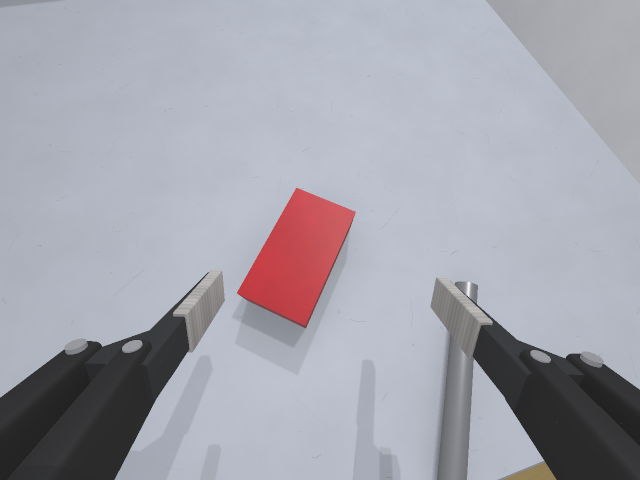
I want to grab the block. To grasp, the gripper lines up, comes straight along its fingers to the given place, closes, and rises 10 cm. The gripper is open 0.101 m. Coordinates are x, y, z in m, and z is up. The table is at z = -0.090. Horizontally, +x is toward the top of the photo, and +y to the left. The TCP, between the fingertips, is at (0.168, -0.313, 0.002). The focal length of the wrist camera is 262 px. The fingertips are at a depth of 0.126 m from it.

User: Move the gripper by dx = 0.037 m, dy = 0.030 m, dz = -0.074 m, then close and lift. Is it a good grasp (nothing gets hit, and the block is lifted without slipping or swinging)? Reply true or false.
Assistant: true
